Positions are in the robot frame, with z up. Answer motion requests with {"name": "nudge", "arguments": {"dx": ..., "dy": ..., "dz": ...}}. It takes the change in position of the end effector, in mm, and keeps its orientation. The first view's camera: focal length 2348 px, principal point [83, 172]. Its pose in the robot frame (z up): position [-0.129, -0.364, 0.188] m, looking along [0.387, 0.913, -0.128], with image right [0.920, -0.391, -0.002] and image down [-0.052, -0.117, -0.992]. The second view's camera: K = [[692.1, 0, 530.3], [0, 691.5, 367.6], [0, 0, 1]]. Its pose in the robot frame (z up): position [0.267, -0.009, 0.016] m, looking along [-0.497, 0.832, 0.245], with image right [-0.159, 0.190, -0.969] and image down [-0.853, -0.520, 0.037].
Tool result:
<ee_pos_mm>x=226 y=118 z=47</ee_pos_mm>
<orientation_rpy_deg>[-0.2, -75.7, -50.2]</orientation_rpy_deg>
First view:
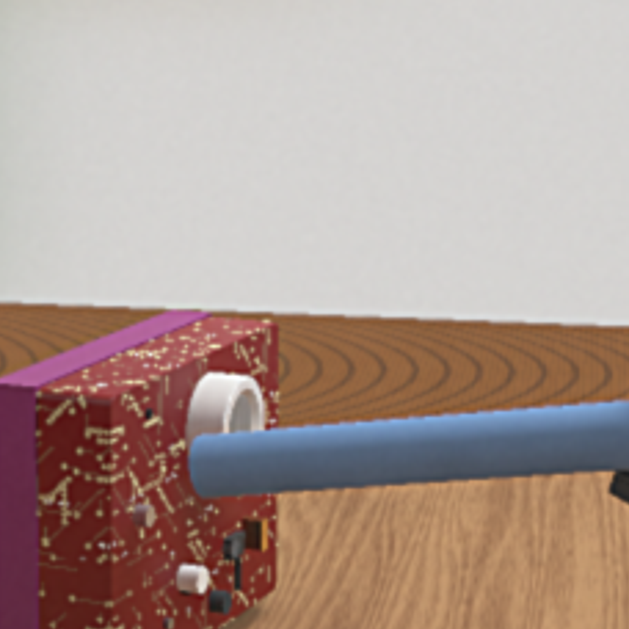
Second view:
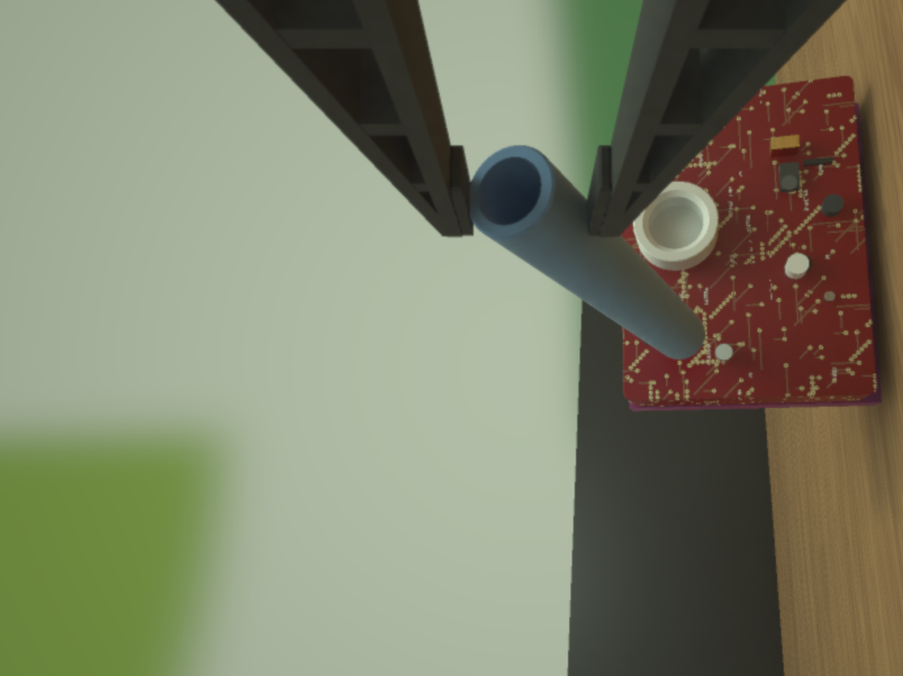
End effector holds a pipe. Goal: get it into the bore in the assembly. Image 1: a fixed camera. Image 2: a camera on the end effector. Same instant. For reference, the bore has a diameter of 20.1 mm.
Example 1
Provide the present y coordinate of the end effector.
118

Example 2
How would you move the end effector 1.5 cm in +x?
{"name": "nudge", "arguments": {"dx": 15, "dy": 0, "dz": 0}}
